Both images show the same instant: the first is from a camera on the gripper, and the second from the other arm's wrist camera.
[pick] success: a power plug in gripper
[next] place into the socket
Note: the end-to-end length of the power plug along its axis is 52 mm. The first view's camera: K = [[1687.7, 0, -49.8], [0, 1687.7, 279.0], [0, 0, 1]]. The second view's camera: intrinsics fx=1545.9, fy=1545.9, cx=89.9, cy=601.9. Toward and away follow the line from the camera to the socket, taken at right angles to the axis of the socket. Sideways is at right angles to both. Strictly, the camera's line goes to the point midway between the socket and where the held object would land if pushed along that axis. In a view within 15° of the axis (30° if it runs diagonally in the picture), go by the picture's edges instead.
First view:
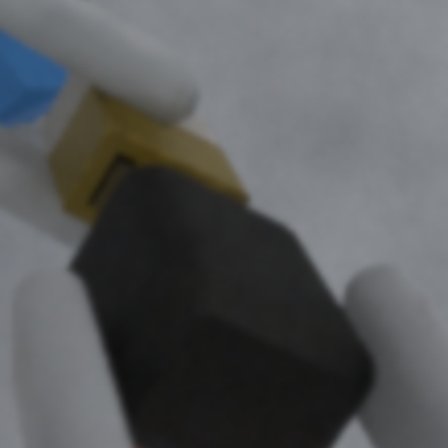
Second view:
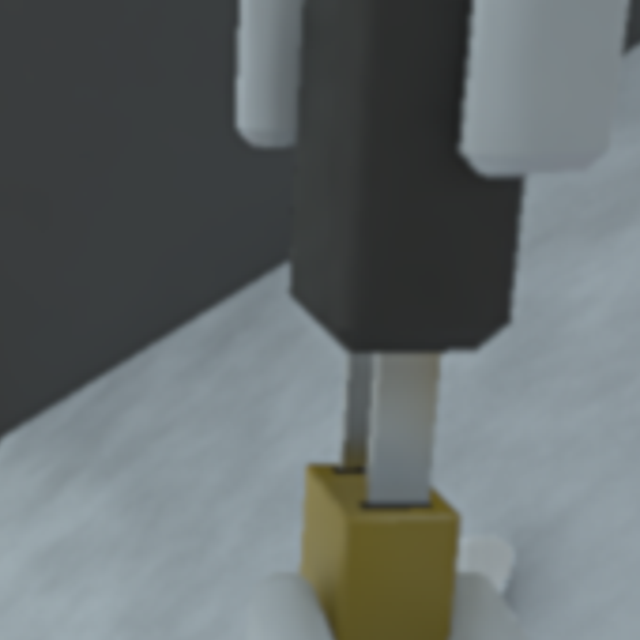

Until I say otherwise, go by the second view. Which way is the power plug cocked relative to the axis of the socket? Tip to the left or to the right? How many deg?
0°
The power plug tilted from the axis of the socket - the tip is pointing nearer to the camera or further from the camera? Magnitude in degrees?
0°
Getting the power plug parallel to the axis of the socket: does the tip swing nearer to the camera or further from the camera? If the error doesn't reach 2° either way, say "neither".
neither
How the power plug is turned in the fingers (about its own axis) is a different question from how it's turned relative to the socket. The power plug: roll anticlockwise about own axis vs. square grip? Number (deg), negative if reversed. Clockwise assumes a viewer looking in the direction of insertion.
-27
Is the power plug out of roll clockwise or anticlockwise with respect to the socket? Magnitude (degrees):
0°
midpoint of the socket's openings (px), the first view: [156, 204]
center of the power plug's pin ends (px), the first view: [155, 206]
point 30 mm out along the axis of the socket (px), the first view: [202, 309]
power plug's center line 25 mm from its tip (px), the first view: [192, 289]
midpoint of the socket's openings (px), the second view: [380, 487]
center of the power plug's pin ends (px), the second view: [382, 485]
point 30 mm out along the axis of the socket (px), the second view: [402, 200]
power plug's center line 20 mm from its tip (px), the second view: [395, 299]
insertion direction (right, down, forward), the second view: [-0.01, 0.93, 0.36]
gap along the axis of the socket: 0.2 mm
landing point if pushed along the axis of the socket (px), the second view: [381, 487]
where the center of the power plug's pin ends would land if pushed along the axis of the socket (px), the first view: [155, 205]
